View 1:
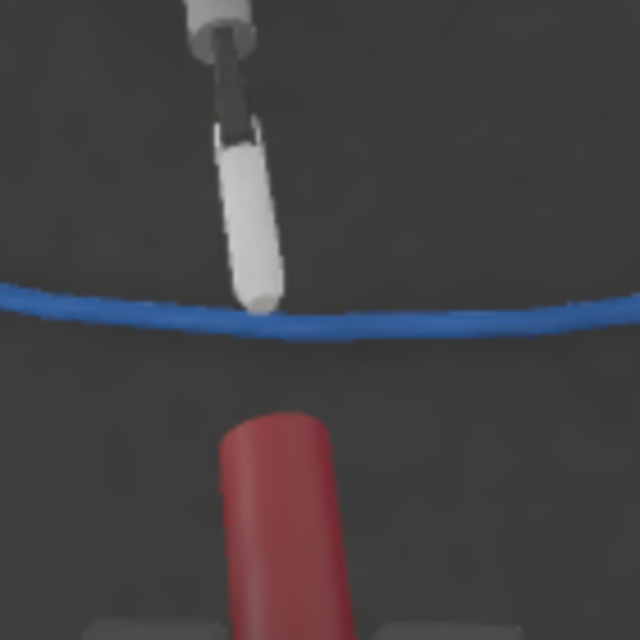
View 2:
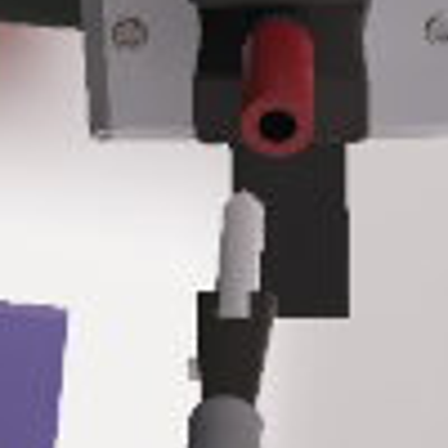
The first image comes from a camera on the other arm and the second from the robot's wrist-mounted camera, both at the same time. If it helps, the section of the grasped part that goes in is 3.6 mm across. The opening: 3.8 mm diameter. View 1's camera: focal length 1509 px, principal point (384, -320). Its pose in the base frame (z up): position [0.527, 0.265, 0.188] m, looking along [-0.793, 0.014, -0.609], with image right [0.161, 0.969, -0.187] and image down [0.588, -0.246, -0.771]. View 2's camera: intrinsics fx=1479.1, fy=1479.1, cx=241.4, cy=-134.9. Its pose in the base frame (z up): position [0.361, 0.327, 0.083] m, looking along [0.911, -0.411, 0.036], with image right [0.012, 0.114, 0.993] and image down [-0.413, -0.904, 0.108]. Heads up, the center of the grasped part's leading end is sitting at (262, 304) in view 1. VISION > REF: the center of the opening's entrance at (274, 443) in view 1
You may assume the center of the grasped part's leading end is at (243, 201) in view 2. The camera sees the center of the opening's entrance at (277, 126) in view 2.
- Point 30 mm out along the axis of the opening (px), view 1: (237, 73)
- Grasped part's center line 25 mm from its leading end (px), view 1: (223, 41)
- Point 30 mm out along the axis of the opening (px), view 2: (274, 350)
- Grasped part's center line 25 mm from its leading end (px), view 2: (226, 424)
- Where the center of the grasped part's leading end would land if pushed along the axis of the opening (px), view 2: (247, 126)
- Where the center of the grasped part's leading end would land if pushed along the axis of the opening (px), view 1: (279, 466)
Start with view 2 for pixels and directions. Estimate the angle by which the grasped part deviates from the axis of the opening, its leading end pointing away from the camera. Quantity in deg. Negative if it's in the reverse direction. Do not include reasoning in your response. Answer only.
-2
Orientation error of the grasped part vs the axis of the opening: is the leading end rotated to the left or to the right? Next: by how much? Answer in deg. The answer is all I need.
Right, 1°
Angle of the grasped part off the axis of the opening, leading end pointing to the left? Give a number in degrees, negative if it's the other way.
-1
